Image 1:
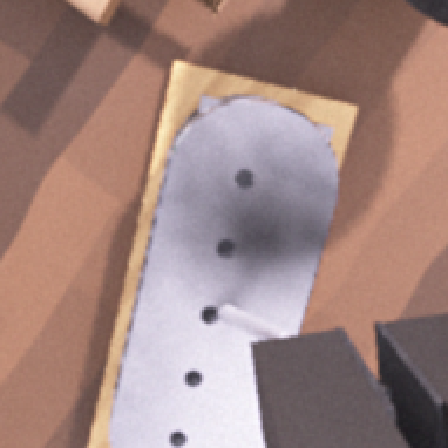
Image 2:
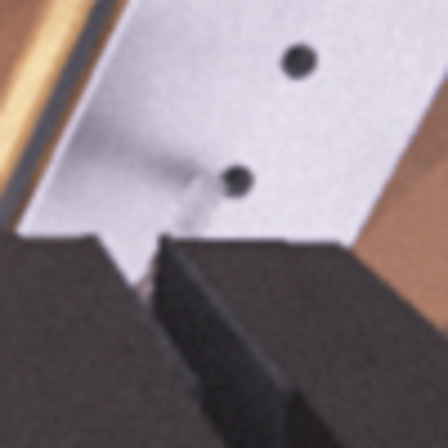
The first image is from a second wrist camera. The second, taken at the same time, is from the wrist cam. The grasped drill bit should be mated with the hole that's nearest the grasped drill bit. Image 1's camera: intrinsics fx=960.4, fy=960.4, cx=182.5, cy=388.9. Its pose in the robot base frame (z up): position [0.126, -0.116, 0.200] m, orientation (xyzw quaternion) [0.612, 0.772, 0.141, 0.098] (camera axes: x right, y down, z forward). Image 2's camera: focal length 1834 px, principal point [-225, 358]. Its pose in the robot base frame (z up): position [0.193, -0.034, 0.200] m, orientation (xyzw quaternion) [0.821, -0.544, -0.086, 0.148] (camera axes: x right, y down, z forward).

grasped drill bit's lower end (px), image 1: [225, 313]
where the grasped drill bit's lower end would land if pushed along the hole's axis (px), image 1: [225, 311]
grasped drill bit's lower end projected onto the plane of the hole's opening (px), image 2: [205, 184]
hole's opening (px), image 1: [209, 315]
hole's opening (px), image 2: [236, 182]
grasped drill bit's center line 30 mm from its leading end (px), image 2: [166, 268]

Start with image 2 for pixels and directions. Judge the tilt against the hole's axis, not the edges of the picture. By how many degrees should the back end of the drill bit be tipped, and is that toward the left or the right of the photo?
20.3°, toward the right.
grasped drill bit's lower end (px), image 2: [208, 187]
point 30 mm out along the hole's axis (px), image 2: [328, 270]
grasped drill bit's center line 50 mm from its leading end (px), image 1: [367, 382]
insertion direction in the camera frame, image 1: [-0.02, -0.34, 0.94]
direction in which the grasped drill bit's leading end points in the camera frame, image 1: [-0.36, -0.27, 0.89]
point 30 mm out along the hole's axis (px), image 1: [218, 364]
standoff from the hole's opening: 1 mm

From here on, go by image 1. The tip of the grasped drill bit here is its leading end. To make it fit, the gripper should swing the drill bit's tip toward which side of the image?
Right

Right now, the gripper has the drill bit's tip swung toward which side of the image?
Left
